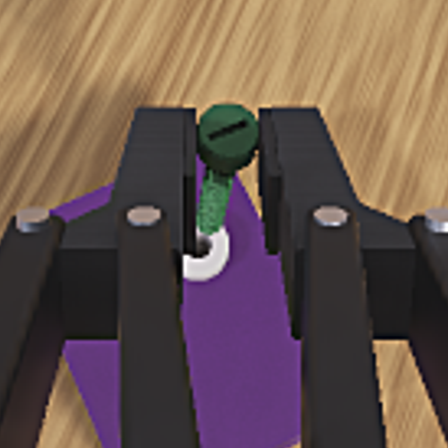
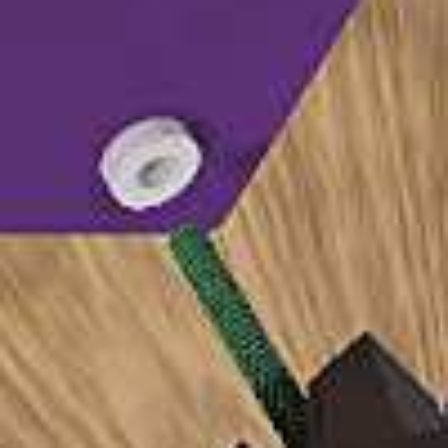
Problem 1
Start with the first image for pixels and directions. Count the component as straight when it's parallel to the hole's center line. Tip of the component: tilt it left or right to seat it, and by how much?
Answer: Right by 2°

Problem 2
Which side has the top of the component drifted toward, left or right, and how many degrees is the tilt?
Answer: Right, 2°

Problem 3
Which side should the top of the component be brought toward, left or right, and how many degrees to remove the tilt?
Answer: Left, 2°

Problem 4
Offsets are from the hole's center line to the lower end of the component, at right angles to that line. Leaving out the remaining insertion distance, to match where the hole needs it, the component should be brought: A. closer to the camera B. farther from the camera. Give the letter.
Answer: A

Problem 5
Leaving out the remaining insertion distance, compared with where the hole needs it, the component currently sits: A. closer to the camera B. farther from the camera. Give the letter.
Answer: B

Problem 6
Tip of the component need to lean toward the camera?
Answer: No

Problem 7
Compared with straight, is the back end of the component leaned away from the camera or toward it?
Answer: Away from the camera

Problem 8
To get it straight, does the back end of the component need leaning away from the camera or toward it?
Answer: Toward the camera

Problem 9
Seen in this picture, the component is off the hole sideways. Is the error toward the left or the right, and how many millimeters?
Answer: Toward the right, 1.8 mm

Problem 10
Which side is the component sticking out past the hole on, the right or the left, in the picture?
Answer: right

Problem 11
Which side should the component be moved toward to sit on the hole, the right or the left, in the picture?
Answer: left
